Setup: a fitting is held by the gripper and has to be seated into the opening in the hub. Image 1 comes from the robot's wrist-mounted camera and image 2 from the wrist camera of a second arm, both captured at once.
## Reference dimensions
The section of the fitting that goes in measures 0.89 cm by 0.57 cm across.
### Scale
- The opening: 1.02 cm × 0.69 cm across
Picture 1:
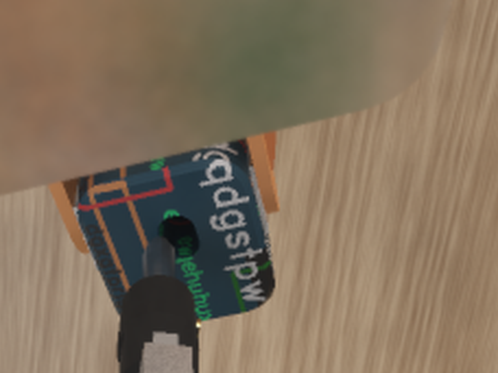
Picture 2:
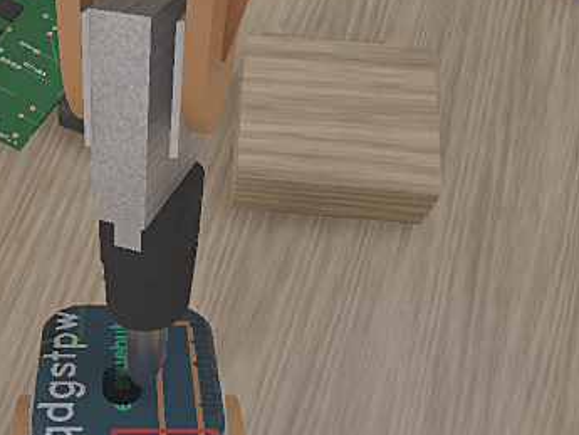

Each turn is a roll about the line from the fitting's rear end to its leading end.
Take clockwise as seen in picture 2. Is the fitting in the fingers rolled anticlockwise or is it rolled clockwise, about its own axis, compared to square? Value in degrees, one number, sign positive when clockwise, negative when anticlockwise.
7
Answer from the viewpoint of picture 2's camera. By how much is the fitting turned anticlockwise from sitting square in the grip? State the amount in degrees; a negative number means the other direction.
-7
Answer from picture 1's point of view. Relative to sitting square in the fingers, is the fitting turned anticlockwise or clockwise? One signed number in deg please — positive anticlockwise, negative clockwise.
-7
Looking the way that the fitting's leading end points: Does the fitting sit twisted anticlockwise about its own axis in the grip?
No
